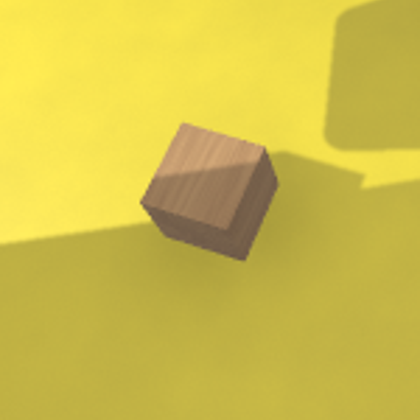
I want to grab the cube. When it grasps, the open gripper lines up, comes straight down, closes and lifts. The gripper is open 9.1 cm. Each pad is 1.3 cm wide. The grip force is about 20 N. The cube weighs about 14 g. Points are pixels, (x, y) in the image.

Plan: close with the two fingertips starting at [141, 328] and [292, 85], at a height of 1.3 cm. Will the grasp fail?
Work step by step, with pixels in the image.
Way in: clear.
The fingers overlap it by 1.5 cm from their tips.
Width at the pads: 2.9 cm
Once gripped, the pads press on it about 5° from head-on.
Weight: about 14 g
Center of mass: [213, 192], 0.3 cm horizontally from the middle of where it's gripped
The pads can hold that.
Answer: No
